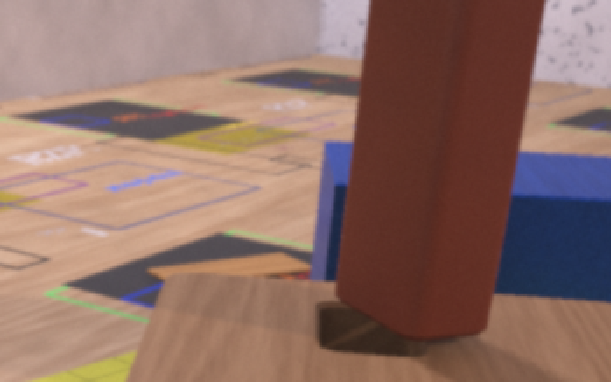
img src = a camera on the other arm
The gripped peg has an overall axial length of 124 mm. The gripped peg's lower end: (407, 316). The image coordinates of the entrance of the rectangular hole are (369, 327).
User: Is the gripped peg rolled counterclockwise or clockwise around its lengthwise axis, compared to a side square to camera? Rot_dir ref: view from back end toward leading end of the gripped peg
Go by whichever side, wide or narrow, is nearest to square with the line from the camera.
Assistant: counterclockwise
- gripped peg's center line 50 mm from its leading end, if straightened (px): (449, 32)

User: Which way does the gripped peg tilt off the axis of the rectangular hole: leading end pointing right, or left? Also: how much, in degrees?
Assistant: 0°

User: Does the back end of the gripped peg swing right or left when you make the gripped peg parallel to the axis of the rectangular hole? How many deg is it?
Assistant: 0°

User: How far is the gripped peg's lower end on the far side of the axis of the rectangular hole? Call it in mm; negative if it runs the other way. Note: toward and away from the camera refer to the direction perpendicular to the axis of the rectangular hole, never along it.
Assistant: 2.6

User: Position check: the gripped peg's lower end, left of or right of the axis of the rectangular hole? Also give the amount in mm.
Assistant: right, 6.8 mm

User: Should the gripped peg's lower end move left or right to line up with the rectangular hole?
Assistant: left
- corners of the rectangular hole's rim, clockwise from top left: (319, 301), (412, 308), (424, 357), (320, 349)
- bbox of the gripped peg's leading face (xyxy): [335, 292, 485, 342]
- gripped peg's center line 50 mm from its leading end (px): (449, 32)
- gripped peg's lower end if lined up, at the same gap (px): (370, 316)

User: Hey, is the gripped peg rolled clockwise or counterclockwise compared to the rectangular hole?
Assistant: counterclockwise
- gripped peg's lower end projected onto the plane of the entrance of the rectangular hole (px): (406, 327)
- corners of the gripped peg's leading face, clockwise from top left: (335, 298), (404, 292), (485, 334), (411, 342)
